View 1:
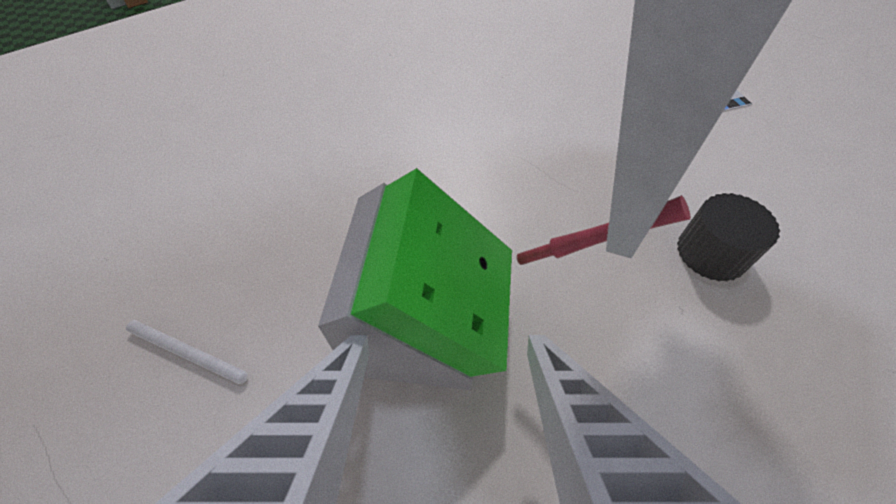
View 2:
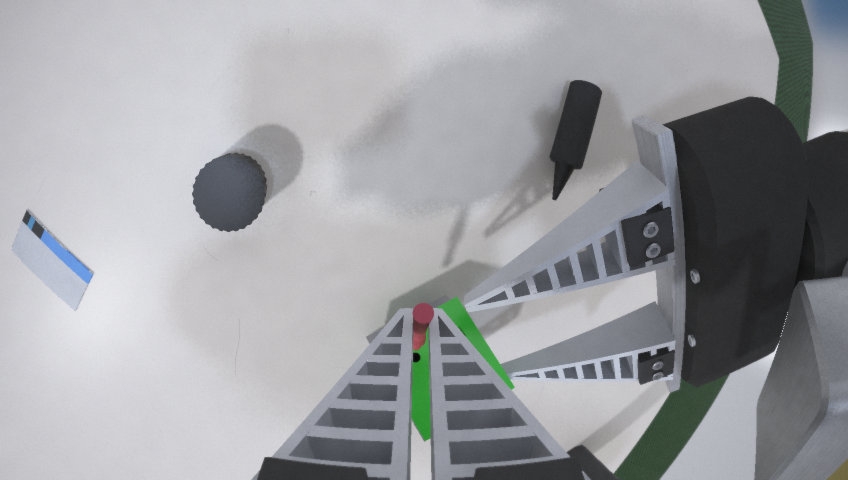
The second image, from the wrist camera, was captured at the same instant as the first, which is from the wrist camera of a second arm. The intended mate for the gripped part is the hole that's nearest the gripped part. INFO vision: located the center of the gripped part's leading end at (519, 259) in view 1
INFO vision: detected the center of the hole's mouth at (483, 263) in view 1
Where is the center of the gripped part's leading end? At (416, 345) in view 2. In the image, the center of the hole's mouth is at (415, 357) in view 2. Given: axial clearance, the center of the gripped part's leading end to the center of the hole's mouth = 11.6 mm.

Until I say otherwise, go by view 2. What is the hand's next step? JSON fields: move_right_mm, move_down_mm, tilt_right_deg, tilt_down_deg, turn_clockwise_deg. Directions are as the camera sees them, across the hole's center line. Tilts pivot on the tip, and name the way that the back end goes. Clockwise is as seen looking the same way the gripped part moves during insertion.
{"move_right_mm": -0.4, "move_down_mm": 2.4, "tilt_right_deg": -3, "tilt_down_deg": 0, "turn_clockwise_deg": 0}
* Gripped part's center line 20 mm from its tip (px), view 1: (585, 238)
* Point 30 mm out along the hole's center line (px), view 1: (576, 230)
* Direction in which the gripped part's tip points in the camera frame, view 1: [-0.72, 0.27, 0.64]
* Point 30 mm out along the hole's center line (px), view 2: (414, 342)
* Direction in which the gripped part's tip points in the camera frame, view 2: [-0.06, 0.47, 0.88]
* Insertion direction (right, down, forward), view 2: [0.00, 0.47, 0.88]
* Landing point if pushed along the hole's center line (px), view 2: (416, 351)
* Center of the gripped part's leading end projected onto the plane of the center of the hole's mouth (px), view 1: (487, 270)
